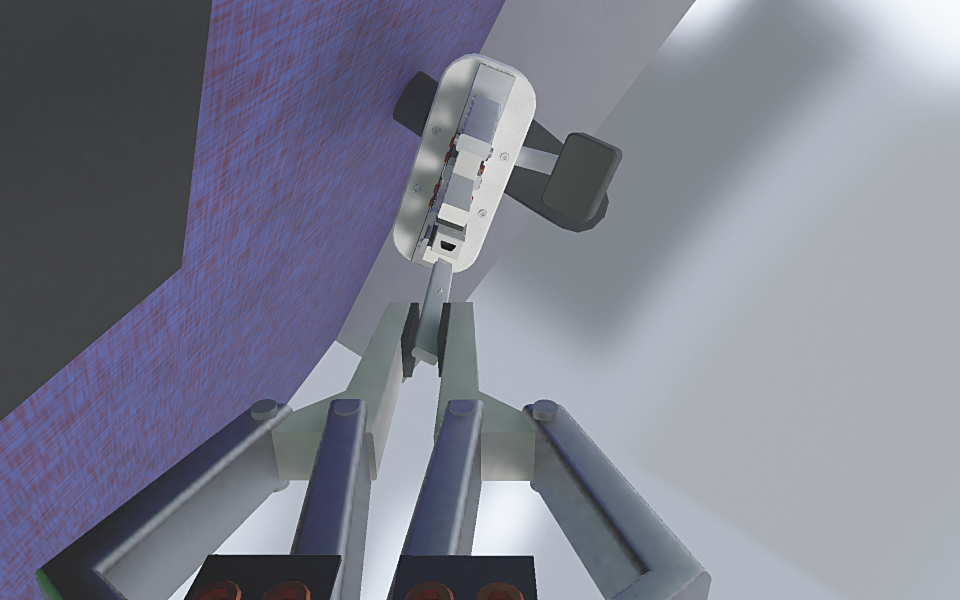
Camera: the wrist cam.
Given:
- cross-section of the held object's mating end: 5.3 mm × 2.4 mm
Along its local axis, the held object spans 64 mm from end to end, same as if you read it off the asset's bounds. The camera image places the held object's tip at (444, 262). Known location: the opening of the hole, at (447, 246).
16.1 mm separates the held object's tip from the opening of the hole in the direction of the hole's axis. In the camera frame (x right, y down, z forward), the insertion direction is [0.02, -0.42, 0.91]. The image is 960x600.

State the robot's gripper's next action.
Twist the held object 8° counterclockwise, as seen from its rear end. Then push it straight in.
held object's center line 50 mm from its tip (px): (430, 330)
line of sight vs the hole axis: 20°
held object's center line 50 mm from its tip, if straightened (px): (430, 330)
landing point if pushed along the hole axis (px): (447, 246)
